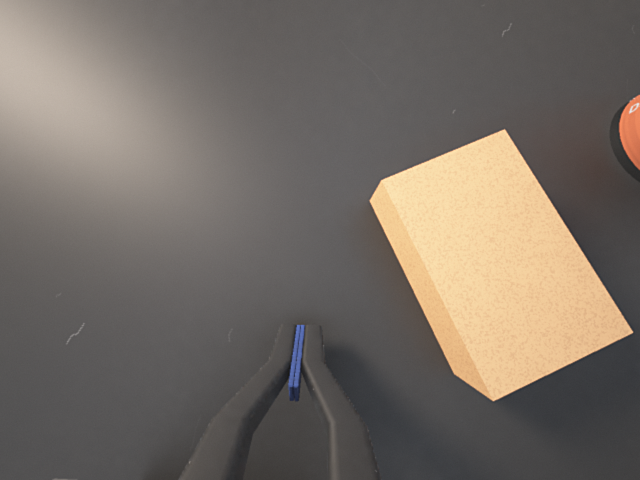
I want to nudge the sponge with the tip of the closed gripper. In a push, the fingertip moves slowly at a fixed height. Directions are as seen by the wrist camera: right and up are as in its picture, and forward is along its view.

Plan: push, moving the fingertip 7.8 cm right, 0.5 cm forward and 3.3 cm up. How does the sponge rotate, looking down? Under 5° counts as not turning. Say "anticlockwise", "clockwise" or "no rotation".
no rotation

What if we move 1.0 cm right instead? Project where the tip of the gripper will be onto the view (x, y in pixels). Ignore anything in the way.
(320, 331)
